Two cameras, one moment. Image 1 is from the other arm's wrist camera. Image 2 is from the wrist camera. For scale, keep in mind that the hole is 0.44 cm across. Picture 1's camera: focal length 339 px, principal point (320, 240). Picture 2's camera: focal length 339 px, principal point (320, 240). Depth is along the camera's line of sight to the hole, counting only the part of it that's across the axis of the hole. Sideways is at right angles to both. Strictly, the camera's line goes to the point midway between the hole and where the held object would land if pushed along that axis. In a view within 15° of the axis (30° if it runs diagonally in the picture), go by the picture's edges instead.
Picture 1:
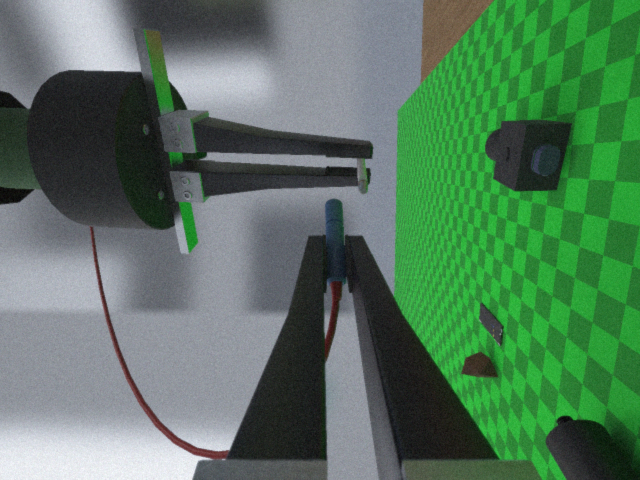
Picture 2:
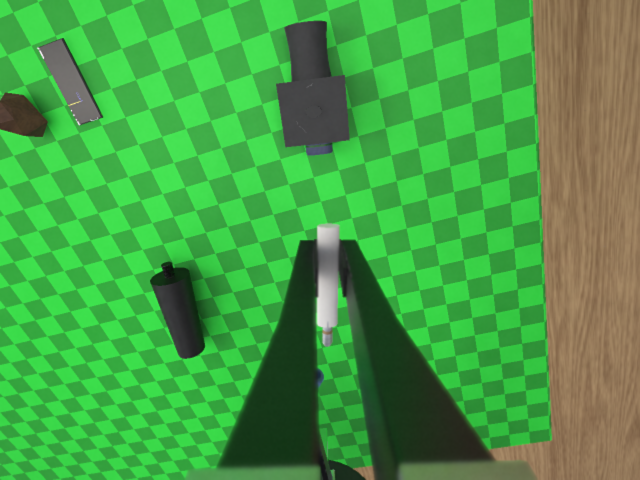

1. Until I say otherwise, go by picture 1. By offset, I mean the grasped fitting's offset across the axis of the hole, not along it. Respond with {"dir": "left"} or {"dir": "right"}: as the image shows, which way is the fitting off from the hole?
{"dir": "right"}
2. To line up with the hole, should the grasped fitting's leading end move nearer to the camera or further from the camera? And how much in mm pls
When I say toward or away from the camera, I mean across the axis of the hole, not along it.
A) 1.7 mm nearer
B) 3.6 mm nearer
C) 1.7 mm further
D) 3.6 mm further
C
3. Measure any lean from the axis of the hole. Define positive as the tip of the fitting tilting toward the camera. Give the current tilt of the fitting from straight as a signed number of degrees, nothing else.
24.0
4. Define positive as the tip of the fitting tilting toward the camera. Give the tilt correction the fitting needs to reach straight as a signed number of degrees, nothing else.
-24.0
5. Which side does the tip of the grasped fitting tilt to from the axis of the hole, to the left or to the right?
left
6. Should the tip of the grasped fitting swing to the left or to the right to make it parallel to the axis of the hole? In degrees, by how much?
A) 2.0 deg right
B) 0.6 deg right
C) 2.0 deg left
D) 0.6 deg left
A
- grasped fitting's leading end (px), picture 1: (363, 191)
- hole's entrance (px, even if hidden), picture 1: (333, 204)
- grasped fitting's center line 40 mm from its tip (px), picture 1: (361, 163)
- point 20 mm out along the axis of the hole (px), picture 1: (332, 172)
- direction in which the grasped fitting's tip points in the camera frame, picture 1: [-0.08, 0.49, -0.87]
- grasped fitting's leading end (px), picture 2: (327, 344)
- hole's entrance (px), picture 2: (316, 373)
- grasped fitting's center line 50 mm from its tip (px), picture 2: (328, 235)
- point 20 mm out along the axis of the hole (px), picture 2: (337, 339)
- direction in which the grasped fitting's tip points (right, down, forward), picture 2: [0.00, 0.92, 0.40]
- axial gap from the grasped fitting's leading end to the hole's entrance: 4.5 mm
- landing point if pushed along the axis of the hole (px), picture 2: (322, 351)
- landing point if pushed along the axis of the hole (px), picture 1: (364, 198)
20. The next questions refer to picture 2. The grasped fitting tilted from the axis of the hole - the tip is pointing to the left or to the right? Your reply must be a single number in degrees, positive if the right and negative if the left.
+23.4
